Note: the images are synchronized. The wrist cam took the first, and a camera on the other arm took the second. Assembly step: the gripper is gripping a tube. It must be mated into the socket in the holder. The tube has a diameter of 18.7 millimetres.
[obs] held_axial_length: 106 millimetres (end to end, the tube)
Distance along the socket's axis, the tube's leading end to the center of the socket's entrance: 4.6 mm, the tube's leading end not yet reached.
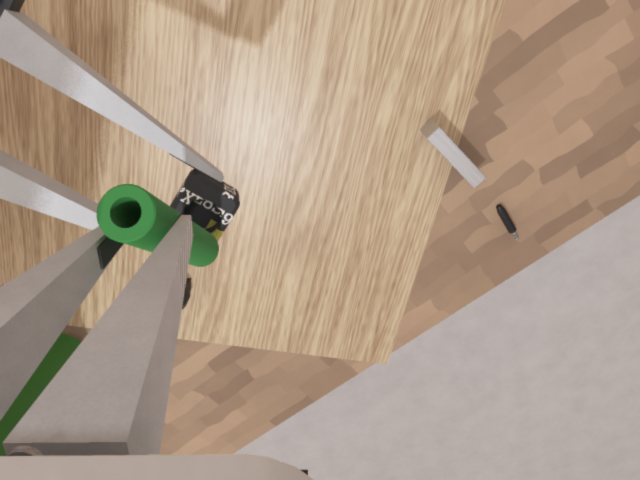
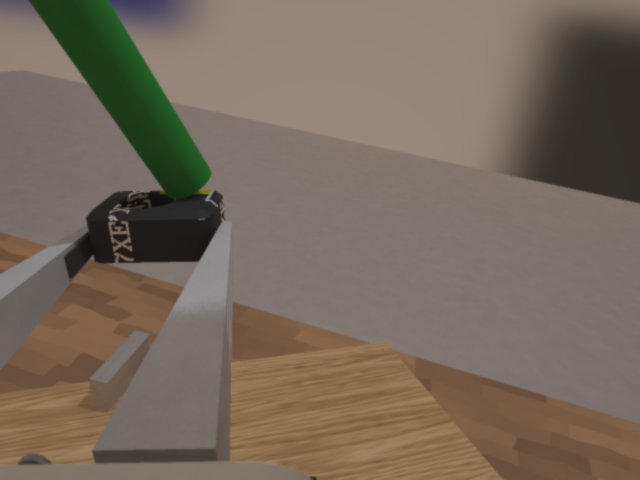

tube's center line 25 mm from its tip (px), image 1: [188, 243]
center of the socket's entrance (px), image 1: [201, 217]
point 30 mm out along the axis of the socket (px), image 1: [198, 237]
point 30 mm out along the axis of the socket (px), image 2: [135, 115]
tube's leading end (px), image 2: [188, 181]
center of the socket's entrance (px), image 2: [148, 199]
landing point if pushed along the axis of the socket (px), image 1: [201, 245]
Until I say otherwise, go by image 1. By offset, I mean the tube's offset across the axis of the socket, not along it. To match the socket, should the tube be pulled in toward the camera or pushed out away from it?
Pulled in
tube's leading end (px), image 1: [200, 248]
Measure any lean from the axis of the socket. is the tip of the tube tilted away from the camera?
yes
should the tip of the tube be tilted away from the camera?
no
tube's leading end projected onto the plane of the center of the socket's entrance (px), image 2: [189, 193]
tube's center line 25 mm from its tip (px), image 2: [152, 126]
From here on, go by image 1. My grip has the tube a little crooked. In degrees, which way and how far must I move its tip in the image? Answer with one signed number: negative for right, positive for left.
13°
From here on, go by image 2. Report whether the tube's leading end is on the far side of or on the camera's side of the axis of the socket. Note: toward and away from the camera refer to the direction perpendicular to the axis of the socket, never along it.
far side
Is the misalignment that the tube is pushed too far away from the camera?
Yes
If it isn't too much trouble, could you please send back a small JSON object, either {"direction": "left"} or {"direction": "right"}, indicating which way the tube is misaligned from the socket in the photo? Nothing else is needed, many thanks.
{"direction": "right"}
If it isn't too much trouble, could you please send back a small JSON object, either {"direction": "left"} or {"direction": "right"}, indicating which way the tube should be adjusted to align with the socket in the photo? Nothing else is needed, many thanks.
{"direction": "left"}
